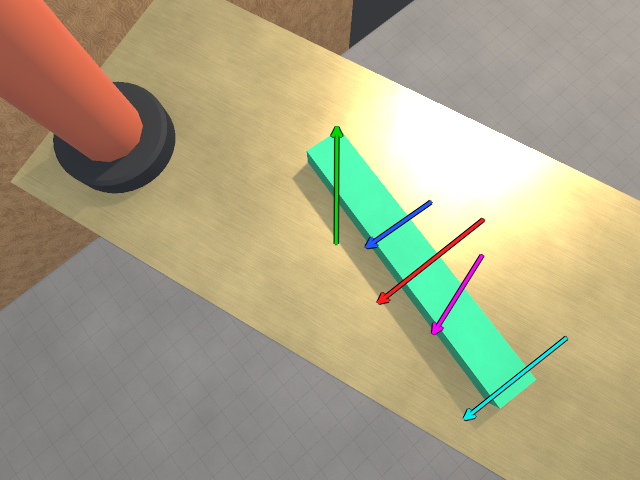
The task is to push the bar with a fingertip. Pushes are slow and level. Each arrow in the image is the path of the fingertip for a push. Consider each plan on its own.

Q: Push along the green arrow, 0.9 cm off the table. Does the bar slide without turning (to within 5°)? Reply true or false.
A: false

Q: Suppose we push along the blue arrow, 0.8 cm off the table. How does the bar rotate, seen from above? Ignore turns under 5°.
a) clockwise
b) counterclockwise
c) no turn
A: b
